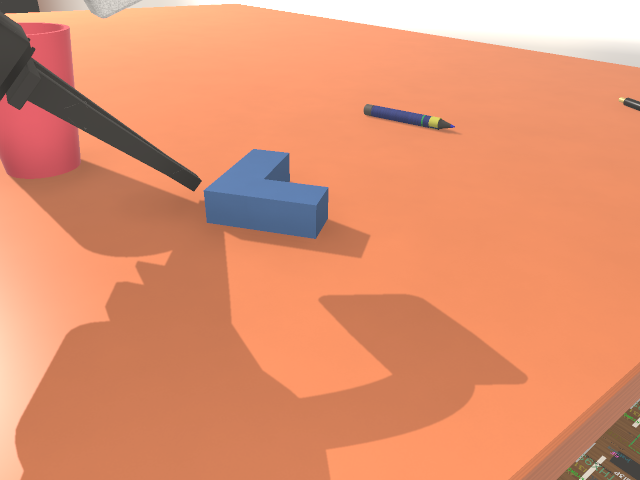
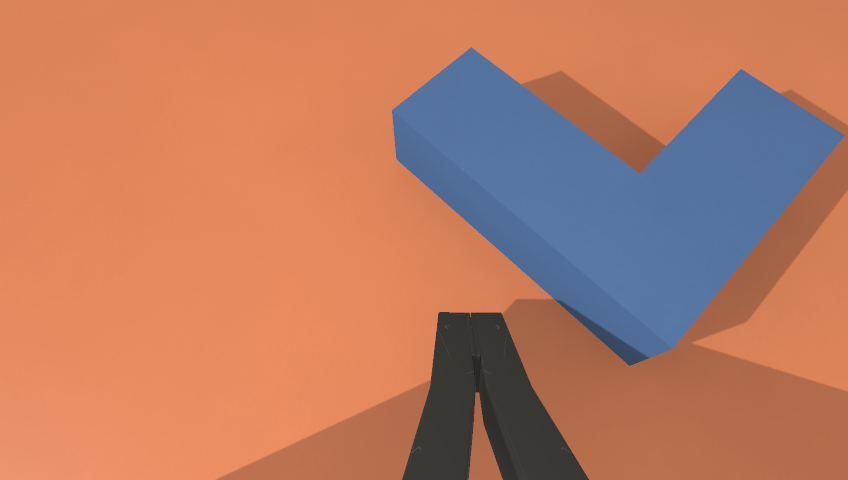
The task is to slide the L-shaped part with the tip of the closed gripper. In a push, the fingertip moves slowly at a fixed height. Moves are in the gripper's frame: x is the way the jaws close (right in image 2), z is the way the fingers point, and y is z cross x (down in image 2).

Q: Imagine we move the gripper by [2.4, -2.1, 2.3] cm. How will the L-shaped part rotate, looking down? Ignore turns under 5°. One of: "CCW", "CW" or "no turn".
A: CW
